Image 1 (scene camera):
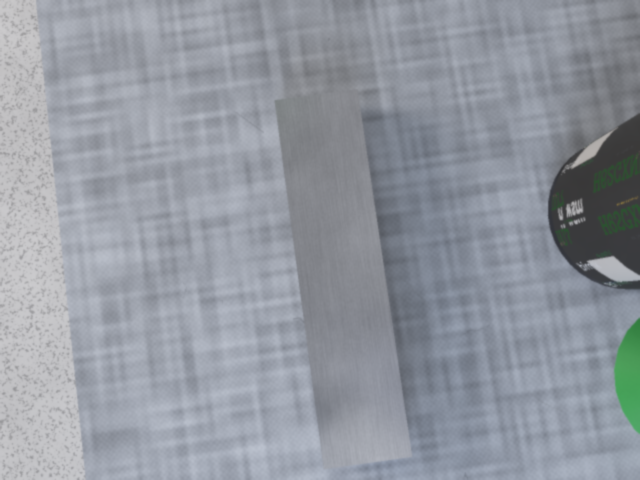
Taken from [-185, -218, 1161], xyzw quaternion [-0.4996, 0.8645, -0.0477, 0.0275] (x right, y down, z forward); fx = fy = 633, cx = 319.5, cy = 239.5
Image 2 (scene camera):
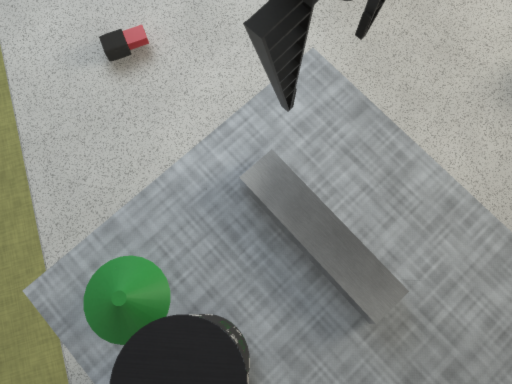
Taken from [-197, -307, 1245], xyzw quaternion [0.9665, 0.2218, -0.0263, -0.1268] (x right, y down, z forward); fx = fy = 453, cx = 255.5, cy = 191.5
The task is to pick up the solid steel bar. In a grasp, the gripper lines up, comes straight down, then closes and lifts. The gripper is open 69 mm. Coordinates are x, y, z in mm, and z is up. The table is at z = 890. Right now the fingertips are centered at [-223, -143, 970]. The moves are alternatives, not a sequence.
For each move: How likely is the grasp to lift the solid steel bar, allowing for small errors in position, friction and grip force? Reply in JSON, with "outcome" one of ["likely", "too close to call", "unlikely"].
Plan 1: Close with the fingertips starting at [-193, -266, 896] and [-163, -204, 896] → {"outcome": "likely"}
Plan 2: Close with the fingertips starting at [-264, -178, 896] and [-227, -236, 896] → {"outcome": "unlikely"}
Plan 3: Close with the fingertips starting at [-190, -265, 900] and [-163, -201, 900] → {"outcome": "likely"}
